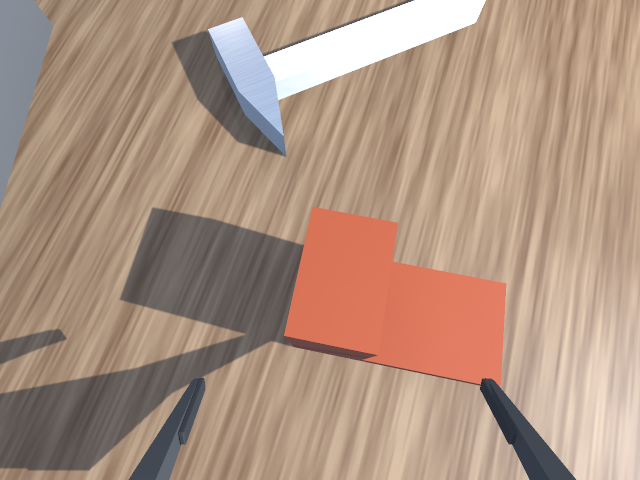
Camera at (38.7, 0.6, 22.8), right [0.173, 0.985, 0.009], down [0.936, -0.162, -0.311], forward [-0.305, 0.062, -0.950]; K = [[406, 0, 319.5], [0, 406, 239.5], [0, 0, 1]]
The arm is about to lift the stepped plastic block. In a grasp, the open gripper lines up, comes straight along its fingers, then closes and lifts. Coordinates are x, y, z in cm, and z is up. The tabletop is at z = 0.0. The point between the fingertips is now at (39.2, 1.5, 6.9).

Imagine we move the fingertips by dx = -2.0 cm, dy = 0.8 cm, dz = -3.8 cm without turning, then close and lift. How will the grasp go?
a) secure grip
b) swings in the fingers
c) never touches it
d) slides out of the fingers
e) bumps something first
a

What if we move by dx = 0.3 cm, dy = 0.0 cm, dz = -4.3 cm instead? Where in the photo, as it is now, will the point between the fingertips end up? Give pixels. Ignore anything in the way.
(338, 386)

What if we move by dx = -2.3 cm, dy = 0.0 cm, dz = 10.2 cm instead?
(356, 235)

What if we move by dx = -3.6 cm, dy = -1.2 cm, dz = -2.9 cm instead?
(298, 304)

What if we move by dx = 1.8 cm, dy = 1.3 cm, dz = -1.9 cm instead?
(379, 422)
